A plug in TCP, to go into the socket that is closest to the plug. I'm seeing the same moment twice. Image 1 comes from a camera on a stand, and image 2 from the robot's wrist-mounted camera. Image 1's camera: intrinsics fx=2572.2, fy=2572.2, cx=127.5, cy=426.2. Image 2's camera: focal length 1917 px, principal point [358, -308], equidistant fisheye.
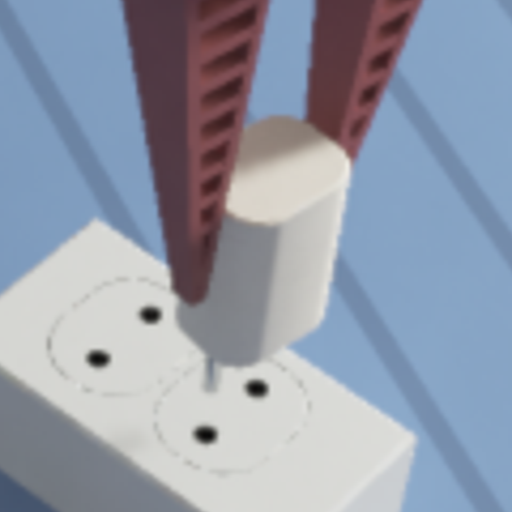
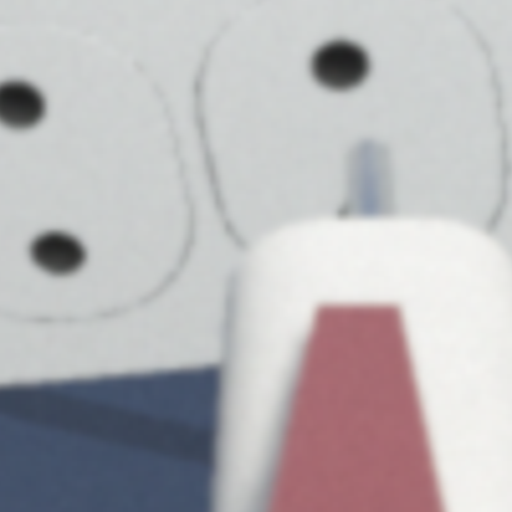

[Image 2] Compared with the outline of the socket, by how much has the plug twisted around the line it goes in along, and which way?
Clockwise, 8°.

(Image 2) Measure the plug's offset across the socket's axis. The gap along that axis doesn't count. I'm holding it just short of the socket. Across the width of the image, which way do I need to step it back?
To the left.
